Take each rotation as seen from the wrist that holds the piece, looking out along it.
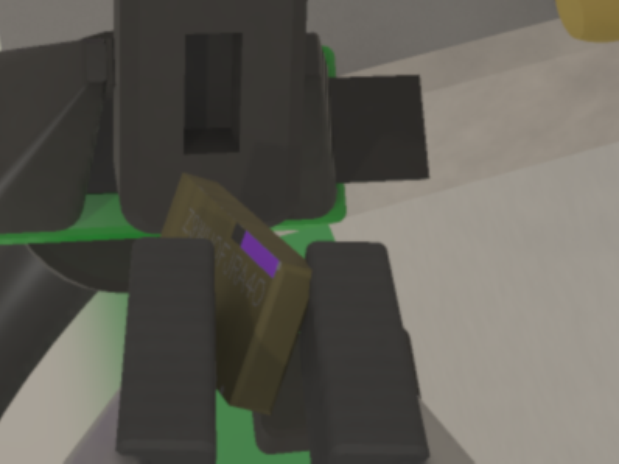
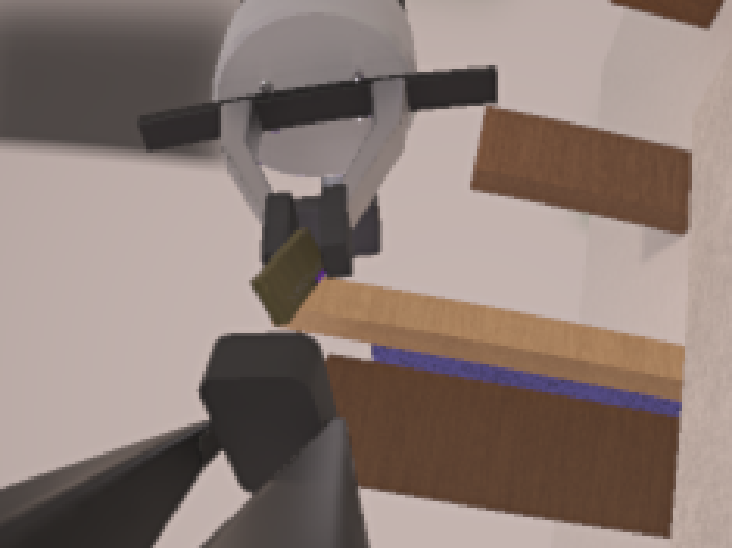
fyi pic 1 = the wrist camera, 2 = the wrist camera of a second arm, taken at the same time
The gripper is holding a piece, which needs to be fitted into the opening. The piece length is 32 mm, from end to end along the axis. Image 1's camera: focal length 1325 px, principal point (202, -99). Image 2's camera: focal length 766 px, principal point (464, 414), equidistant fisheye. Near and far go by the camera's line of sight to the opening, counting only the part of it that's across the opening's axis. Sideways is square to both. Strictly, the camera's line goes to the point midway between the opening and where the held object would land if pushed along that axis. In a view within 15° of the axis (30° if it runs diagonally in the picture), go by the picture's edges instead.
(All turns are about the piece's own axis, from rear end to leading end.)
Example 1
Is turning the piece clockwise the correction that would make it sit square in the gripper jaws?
No
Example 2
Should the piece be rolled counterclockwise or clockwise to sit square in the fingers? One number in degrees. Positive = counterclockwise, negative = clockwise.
+19
